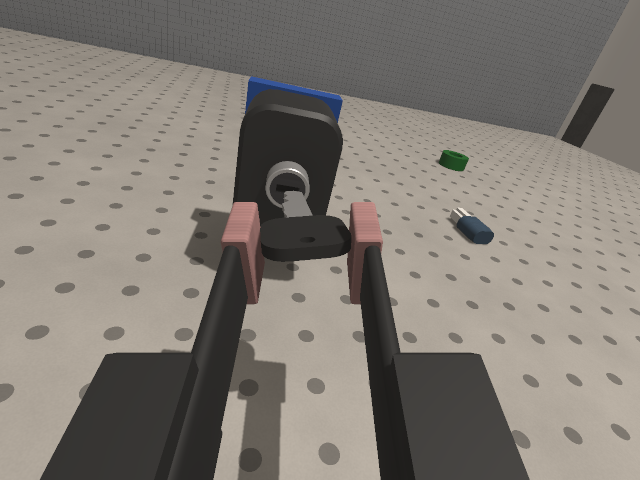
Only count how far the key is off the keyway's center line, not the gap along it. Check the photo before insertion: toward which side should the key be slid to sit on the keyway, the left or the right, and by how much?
The left, 0.9 mm
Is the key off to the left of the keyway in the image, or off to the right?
It's off to the right.
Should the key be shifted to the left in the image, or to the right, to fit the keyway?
It should be shifted to the left.
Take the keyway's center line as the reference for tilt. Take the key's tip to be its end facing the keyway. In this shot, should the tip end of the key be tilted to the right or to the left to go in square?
It should be tilted to the right.
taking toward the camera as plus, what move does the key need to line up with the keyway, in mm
-1.7 mm
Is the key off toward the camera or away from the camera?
toward the camera
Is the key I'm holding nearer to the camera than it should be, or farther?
It's nearer than it should be.
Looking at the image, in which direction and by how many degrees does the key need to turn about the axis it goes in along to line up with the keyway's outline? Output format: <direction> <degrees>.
clockwise 12.3
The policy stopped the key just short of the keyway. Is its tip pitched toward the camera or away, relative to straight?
Its tip is pitched away from the camera.
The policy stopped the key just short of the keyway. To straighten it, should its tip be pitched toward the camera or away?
Its tip should be pitched toward the camera.
